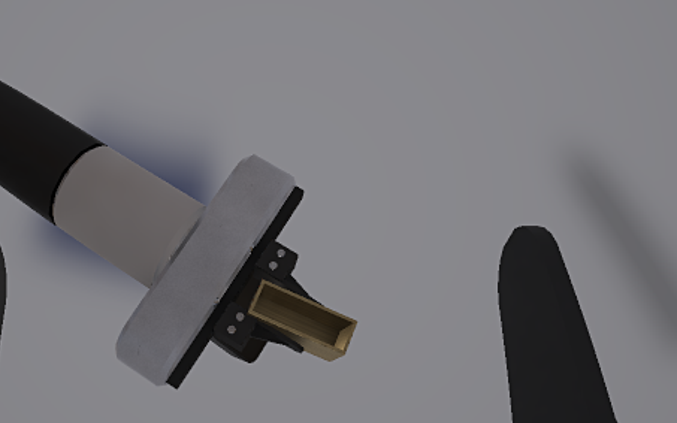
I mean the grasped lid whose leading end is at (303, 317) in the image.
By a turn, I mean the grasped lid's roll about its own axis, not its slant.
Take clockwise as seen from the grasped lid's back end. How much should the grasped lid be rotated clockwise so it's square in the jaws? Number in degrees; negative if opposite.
-9

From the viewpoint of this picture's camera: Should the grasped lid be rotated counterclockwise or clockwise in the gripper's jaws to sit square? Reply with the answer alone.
clockwise
